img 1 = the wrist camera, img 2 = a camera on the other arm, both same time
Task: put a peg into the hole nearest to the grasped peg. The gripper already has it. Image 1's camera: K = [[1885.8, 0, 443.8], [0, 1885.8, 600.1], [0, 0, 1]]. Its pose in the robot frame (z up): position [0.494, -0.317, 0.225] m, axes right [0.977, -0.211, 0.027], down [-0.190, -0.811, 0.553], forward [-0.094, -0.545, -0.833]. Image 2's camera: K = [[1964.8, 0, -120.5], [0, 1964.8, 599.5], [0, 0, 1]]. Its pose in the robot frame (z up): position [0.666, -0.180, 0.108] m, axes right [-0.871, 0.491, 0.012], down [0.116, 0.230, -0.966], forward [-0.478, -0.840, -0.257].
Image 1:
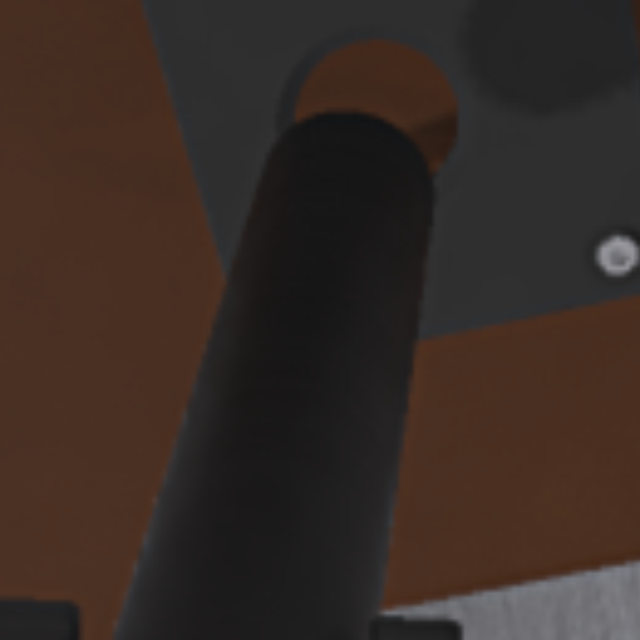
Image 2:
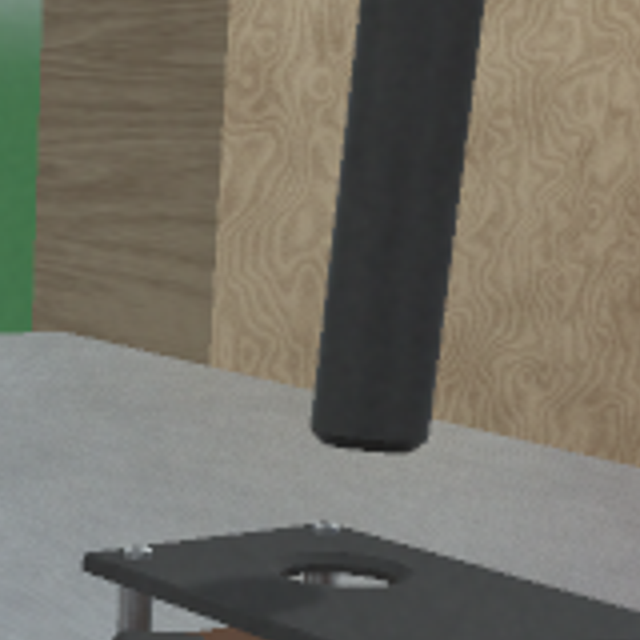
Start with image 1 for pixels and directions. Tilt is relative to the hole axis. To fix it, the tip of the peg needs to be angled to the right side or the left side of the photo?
It needs to be angled to the left side.
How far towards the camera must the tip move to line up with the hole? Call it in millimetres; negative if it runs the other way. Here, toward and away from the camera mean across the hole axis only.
-0.3
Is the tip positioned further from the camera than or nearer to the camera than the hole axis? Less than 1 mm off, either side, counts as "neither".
neither
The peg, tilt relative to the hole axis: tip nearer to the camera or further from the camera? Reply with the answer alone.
Nearer
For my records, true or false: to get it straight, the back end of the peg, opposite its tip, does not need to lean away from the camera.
True
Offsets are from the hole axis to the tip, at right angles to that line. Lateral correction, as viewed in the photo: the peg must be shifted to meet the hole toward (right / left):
Right
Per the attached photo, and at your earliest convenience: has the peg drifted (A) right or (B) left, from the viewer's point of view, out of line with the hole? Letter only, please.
B
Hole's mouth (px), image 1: (377, 126)
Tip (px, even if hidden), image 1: (349, 186)
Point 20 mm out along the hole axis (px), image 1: (376, 202)
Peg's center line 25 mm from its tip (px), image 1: (321, 312)
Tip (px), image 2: (367, 447)
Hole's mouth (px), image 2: (340, 568)
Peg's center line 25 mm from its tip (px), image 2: (389, 262)
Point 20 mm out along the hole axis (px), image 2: (350, 426)
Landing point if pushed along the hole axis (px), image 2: (357, 568)
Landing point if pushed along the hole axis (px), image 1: (351, 122)
